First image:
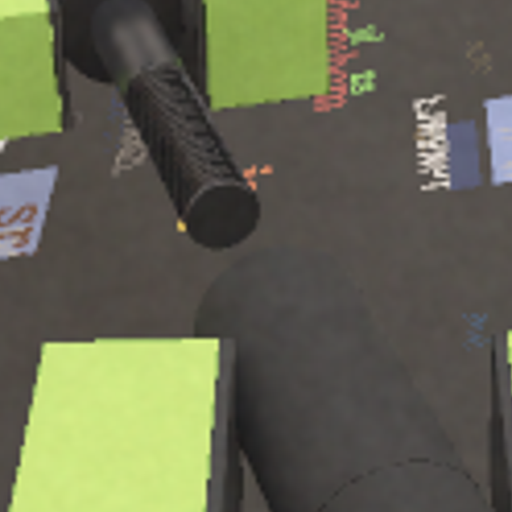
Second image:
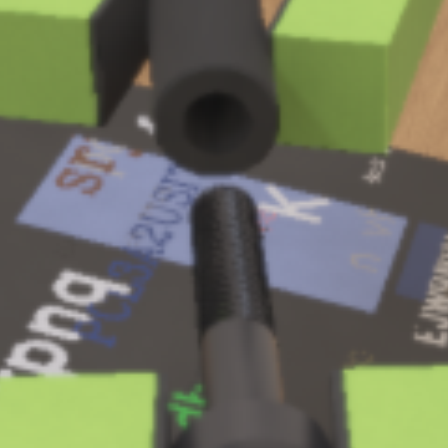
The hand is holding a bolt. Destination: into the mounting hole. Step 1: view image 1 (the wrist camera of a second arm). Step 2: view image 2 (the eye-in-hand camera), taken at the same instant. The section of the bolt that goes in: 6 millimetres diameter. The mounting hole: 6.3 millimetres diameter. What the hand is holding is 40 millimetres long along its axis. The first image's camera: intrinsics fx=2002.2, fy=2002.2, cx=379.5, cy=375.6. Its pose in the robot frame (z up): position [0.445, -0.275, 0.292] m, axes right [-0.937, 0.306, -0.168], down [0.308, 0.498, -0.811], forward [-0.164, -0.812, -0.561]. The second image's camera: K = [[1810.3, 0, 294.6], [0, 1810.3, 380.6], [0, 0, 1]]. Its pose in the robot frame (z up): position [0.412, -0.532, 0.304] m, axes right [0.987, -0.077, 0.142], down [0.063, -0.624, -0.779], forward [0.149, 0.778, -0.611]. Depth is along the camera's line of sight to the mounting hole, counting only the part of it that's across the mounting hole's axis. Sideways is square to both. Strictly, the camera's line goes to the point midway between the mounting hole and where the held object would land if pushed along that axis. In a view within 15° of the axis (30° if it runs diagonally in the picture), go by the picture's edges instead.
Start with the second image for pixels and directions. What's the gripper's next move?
Shift the bolt 0.1 cm nearer to the camera. Then push it straight in.
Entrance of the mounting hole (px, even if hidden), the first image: (276, 316)
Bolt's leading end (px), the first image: (223, 216)
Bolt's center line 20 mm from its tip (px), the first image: (161, 98)
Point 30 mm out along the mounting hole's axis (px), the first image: (172, 120)
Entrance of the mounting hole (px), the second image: (216, 123)
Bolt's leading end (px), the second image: (223, 212)
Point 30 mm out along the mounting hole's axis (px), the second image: (236, 302)
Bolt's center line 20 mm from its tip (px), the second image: (237, 346)
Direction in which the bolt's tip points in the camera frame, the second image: [-0.09, -0.58, 0.81]
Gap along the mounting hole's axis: 1.5 cm
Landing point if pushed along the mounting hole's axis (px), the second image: (214, 129)
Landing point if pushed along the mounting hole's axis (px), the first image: (279, 323)
